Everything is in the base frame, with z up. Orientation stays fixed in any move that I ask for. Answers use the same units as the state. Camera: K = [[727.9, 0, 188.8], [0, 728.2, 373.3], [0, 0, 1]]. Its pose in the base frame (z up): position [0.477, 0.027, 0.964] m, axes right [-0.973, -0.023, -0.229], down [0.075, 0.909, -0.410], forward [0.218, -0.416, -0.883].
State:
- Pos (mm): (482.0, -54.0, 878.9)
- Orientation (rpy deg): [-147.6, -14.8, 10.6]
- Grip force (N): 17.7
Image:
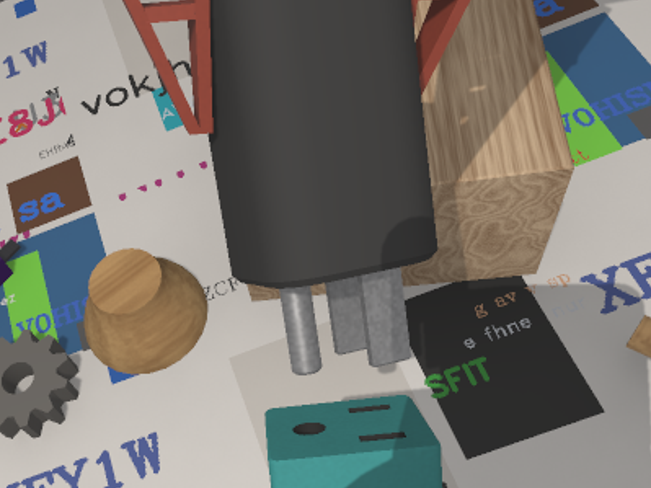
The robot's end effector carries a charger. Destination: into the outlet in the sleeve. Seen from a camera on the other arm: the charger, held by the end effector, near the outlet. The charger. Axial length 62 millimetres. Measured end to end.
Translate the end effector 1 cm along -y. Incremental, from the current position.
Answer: (0.0, -10.0, 0.0)
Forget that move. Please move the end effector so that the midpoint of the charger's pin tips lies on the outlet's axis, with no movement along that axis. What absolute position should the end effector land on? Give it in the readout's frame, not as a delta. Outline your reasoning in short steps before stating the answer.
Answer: Now at (482.0, -54.0, 878.9)
Move by (0.4, -1.9, -2.1)
x: 482.0 + 0.4 = 482.4
y: -54.0 - 1.9 = -55.9
z: 878.9 - 2.1 = 876.8
So: (482.4, -55.9, 876.8)
